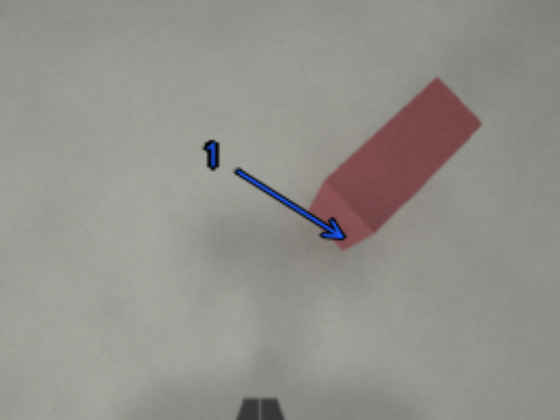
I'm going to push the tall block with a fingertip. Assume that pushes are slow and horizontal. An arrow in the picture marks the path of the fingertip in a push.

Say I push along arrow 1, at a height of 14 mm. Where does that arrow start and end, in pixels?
From (237, 171) to (341, 236)

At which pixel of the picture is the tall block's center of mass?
(386, 172)

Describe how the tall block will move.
It slides, and turns counterclockwise by about 30° (seen from above).
